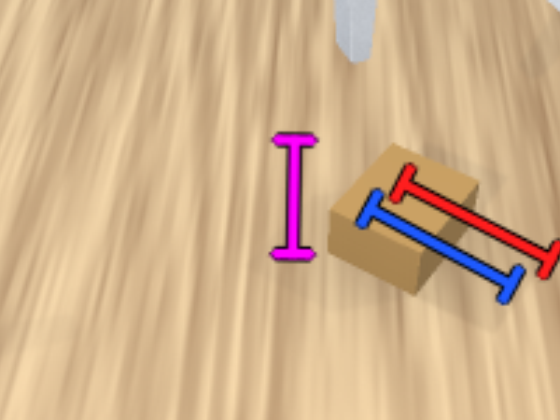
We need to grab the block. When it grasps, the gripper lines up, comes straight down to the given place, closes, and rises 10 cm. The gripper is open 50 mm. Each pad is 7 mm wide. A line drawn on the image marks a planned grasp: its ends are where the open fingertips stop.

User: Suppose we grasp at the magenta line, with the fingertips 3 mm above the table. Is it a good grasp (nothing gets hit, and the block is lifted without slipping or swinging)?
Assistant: No.
